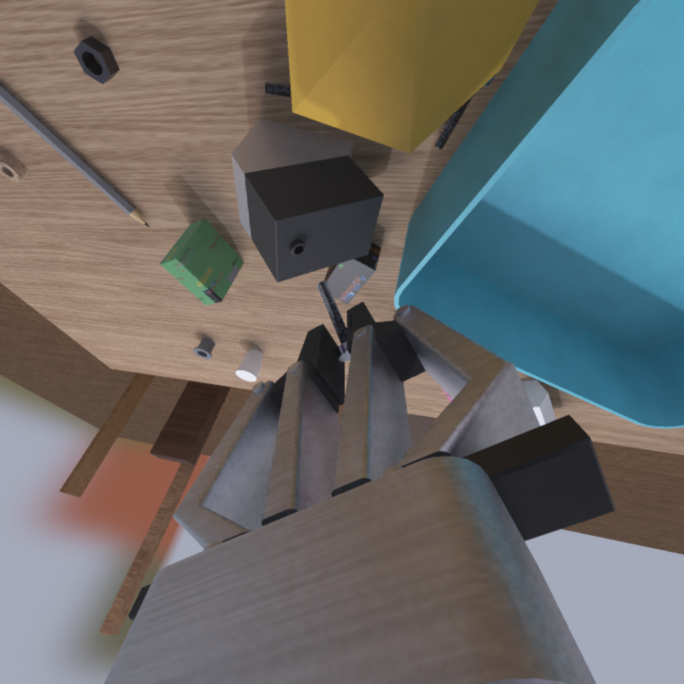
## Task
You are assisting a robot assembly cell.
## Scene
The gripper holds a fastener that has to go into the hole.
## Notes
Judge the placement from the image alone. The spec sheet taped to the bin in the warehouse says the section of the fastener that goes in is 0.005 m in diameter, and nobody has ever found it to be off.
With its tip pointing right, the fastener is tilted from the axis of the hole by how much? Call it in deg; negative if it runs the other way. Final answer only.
10

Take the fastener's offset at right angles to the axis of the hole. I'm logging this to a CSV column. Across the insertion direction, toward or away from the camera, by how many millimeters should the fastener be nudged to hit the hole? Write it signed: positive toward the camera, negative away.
-1

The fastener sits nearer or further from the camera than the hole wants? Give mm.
Nearer, 1 mm.

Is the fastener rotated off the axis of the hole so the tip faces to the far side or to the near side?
Near side

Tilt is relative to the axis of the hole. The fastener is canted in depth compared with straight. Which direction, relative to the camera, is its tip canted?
Toward the camera
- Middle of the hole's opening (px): (299, 250)
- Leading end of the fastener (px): (322, 283)
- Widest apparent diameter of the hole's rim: 11 px
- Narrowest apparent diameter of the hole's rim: 7 px
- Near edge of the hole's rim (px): (297, 246)
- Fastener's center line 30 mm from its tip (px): (346, 341)
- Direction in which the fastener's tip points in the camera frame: [-0.36, -0.86, 0.37]
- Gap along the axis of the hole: 24 mm
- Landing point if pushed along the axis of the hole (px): (298, 248)
